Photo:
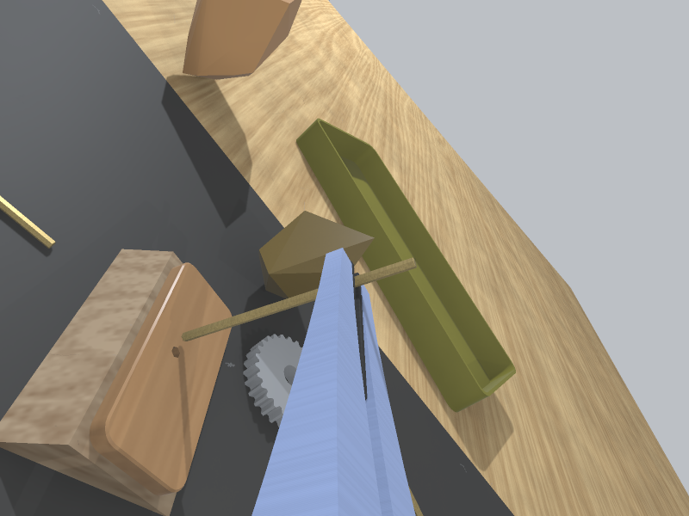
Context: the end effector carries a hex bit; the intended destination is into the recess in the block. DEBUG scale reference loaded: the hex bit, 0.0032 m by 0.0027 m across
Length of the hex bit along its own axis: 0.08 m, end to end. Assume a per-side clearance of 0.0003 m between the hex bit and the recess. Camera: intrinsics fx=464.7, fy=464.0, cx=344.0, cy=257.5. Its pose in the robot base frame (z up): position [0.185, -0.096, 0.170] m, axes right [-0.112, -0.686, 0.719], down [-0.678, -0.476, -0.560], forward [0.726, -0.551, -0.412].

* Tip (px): (184, 337)
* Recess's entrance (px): (175, 352)
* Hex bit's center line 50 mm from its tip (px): (319, 293)
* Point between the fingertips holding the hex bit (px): (348, 270)
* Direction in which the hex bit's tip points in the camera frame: [-0.91, 0.31, 0.28]
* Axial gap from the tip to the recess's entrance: 1.7 mm
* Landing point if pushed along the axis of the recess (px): (179, 338)

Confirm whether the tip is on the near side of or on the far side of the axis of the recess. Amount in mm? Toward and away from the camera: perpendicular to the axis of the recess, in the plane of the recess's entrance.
Far side, 4.1 mm

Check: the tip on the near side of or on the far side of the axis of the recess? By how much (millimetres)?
Far side, 4.1 mm

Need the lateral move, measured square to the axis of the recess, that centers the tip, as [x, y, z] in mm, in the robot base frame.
[-5.4, 0.5, -0.2]

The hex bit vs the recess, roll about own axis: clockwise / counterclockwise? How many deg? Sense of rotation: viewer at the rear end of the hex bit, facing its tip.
Can't tell exactly from this view: probably between 6° clockwise and 31° counterclockwise. I'd look again from closer, or from another side.

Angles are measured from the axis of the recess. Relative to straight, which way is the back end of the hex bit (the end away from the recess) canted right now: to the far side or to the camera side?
Camera side

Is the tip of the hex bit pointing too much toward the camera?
No

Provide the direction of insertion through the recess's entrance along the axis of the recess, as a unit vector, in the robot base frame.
[0.06, 0.33, -0.94]

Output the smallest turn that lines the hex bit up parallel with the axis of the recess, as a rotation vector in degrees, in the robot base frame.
[1, 2, 1]

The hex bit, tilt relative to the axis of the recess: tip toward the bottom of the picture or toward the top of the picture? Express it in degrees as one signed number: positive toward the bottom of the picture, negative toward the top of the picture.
-1

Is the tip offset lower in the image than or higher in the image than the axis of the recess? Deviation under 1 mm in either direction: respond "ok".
Higher

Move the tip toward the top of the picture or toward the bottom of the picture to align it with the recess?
Down
